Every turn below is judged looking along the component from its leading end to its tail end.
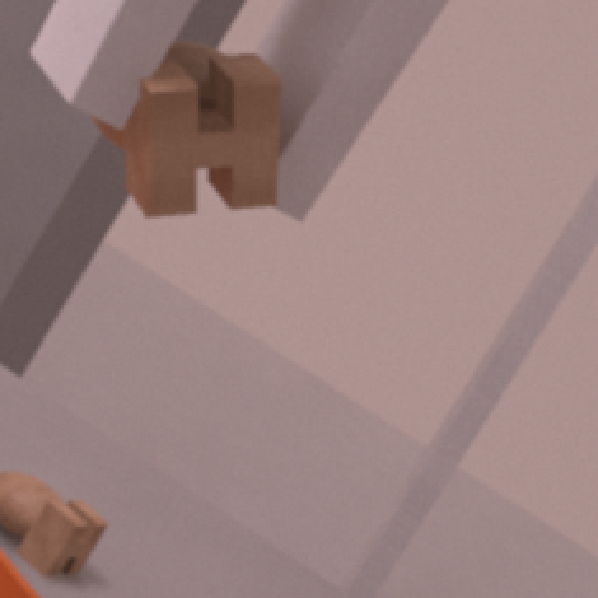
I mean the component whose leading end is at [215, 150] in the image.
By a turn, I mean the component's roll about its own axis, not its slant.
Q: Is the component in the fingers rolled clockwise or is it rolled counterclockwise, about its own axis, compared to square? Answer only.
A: Counterclockwise
